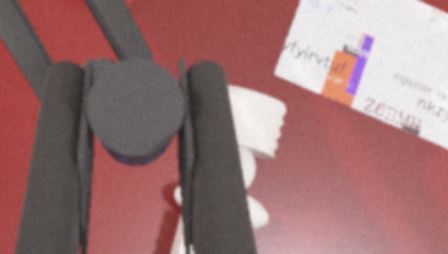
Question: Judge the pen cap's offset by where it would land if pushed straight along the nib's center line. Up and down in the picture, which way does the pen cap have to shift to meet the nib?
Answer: Up
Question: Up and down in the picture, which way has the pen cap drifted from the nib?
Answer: Down
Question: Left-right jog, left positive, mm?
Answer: 7.6 mm
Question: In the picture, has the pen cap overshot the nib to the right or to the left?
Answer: It has overshot to the right.
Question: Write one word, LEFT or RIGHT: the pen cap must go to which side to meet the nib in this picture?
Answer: LEFT
